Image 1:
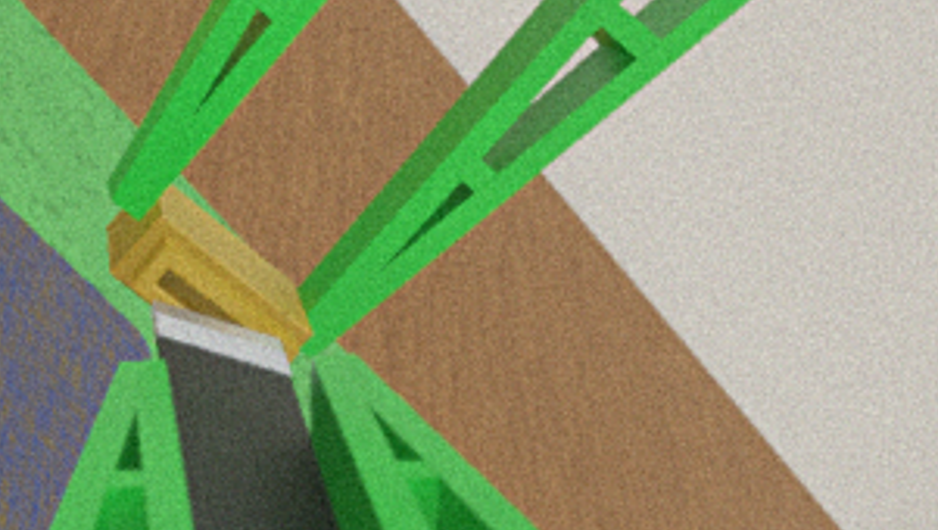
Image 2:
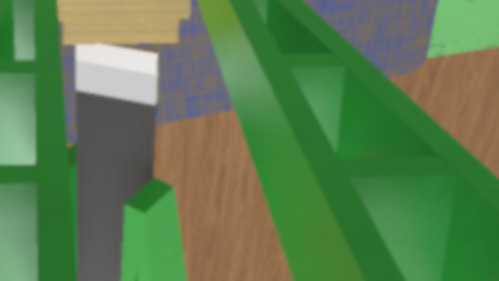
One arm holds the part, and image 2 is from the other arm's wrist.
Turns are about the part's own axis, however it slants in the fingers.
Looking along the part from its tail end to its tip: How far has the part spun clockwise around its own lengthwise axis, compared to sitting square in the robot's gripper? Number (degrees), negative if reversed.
20
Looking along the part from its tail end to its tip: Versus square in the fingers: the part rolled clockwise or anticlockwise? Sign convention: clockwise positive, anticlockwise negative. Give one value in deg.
20
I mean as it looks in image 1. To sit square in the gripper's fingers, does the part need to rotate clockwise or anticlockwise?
Anticlockwise
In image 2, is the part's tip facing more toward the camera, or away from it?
Toward
